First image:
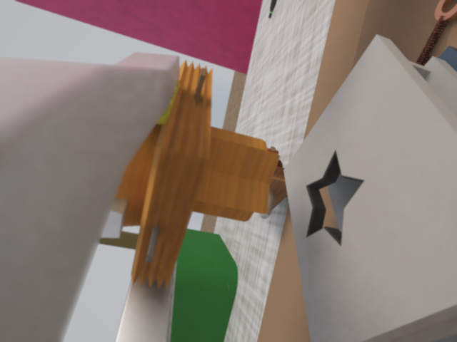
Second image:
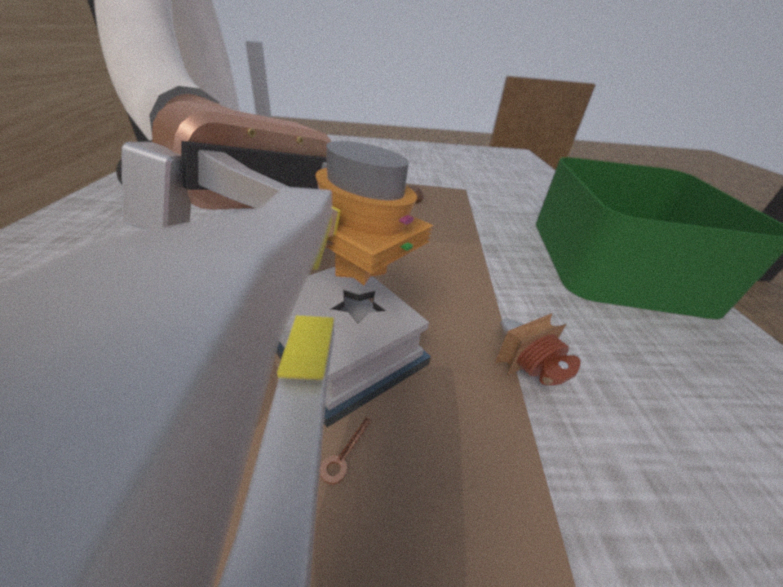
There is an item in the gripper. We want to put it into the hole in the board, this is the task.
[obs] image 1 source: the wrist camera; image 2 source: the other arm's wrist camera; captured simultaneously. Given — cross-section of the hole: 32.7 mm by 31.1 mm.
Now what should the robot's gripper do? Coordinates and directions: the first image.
Turn the item 11° clockwise, as seen from its tail end. Then push it straight in.

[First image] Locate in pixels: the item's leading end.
(261, 182)

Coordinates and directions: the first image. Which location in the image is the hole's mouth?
(328, 199)

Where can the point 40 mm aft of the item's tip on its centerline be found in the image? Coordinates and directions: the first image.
(139, 154)

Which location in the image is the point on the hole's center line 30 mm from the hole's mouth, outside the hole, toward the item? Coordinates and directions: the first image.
(248, 180)

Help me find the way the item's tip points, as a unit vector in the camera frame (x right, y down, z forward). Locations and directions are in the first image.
[0.95, 0.22, 0.20]

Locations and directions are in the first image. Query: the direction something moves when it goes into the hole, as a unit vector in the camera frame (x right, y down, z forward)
[0.95, 0.23, 0.22]

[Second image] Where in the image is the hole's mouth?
(358, 304)

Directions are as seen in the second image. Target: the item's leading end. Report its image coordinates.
(359, 271)

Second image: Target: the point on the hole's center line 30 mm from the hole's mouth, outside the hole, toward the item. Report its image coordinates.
(359, 264)

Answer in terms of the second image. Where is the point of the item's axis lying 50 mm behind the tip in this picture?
(364, 186)

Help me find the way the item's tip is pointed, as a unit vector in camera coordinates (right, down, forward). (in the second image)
[-0.09, 0.79, 0.60]

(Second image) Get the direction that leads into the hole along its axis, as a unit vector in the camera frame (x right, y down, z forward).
[-0.07, 0.79, 0.61]

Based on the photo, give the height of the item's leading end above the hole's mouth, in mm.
25.5 mm

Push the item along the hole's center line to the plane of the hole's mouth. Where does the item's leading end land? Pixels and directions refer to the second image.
(358, 304)

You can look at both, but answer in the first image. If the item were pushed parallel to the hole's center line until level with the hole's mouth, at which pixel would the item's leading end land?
(328, 197)

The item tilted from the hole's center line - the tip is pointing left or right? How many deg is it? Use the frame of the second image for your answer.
left, 1°
